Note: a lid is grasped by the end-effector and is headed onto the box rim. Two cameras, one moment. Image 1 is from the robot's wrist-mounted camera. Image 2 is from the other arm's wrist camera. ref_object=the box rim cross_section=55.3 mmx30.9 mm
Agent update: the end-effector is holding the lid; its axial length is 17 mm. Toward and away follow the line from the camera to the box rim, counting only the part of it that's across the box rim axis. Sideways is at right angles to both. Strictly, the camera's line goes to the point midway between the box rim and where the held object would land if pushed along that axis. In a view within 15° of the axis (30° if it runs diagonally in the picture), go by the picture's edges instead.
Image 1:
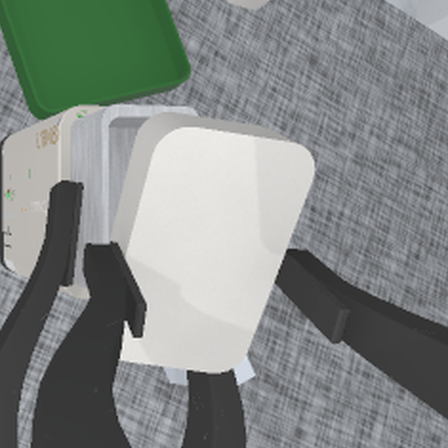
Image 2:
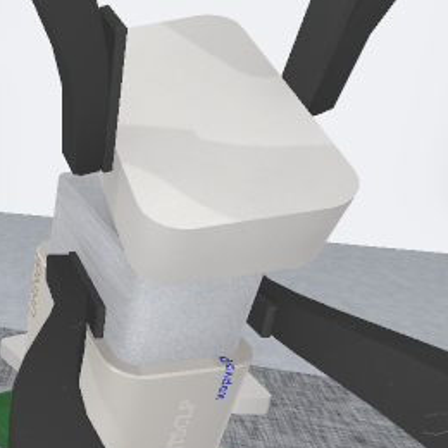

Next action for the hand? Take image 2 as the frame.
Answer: Tilt the lid's tail end 24 deg farther from the camera, pivoting on its leading end. Turn it 7 deg counterclockwise, as seen from its tail end. Shift the lid 4.6 mm left and 6.9 mm farther from the camera. Then guide it straight on.

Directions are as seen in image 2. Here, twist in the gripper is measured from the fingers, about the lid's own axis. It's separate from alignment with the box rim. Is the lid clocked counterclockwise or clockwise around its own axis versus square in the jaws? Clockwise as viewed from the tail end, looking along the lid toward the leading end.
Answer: clockwise

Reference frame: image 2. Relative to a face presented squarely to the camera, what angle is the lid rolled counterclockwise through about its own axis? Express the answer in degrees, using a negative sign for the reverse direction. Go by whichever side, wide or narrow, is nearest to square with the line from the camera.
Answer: 28
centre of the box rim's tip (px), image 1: (152, 201)
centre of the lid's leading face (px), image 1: (182, 232)
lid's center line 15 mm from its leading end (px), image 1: (200, 256)
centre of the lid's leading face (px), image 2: (180, 165)
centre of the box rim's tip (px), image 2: (148, 211)
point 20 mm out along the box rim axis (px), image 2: (165, 135)
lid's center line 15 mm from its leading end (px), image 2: (193, 112)
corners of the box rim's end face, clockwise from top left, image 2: (54, 172), (151, 167), (278, 265), (144, 276)
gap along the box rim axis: 15.7 mm
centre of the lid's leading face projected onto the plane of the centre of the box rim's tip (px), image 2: (165, 227)
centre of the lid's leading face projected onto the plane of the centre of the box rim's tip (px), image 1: (152, 230)

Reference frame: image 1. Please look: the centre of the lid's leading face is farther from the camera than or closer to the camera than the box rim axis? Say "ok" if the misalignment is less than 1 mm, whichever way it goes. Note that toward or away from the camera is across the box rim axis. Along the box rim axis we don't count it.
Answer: ok

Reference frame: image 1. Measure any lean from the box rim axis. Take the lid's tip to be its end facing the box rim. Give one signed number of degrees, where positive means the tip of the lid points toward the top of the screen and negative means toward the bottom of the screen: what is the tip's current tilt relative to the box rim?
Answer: 20

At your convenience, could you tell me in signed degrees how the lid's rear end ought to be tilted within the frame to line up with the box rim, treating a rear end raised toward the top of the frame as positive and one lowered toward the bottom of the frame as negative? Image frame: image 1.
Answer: +20°
